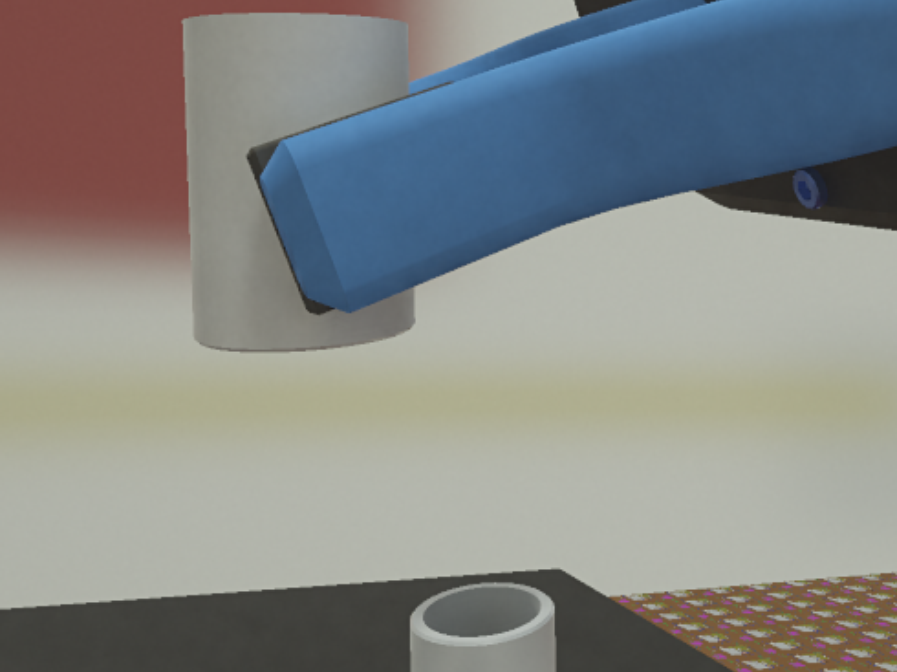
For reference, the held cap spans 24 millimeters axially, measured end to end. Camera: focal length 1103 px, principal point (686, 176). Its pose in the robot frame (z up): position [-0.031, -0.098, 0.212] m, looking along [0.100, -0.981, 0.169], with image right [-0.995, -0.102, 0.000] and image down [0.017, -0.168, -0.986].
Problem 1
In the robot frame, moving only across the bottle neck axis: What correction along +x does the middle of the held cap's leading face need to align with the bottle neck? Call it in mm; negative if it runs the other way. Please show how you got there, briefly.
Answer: Move right ≈ 12.5 mm, along [-0.93, -0.35, 0.07]
Move farther from the camera ≈ -6.2 mm, along [0.36, -0.91, 0.19]
x: 12.5 × -0.93 + -6.2 × 0.36 = -13.9 mm
Answer: -13.9

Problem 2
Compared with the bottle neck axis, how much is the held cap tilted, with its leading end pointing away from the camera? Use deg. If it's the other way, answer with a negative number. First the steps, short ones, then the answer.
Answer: If it were straight, the held cap would be seen about 81° from end-on
It's seen about 80° from end-on
Its tail end leans 81 - 80 = 1° closer to the camera, so its leading end points farther from the camera
Answer: +1

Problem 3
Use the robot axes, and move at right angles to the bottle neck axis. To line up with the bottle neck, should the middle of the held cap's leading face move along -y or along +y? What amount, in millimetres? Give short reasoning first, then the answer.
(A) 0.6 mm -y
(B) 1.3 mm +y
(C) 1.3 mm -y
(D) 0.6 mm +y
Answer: Move right ≈ 12.5 mm, along [-0.93, -0.35, 0.07]
Move farther from the camera ≈ -6.2 mm, along [0.36, -0.91, 0.19]
y: 12.5 × -0.35 + -6.2 × -0.91 = 1.3 mm
Answer: B

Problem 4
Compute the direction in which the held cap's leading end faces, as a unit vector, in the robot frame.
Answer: [0.01, -0.22, -0.98]

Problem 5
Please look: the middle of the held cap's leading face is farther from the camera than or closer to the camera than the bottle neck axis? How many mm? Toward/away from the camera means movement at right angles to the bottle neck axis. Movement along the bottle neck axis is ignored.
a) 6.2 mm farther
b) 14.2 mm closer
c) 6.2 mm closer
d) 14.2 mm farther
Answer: a

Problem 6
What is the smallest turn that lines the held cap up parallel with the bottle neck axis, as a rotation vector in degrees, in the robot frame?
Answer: [1, 0, 0]
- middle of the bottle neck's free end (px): (482, 610)
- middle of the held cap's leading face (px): (307, 331)
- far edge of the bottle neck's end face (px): (476, 583)
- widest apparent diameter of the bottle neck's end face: 145 px
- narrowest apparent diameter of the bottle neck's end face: 59 px
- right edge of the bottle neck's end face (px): (553, 601)
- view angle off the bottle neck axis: 67 deg
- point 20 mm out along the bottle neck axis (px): (475, 352)
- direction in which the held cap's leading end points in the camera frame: [0.01, 1.00, 0.05]
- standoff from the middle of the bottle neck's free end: 21.4 mm
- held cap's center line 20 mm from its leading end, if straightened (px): (299, 77)
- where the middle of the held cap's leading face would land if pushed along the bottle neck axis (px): (316, 599)
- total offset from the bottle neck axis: 14.0 mm
